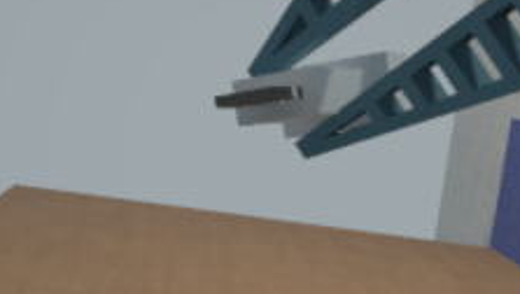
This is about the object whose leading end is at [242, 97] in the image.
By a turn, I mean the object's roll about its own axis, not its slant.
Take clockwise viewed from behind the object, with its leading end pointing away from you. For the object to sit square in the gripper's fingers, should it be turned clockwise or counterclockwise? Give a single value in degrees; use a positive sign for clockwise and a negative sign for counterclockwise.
25
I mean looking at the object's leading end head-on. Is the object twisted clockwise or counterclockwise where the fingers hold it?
Clockwise
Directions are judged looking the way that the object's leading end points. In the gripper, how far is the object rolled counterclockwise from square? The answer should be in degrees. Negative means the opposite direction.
25
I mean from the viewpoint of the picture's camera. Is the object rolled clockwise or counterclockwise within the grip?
Clockwise
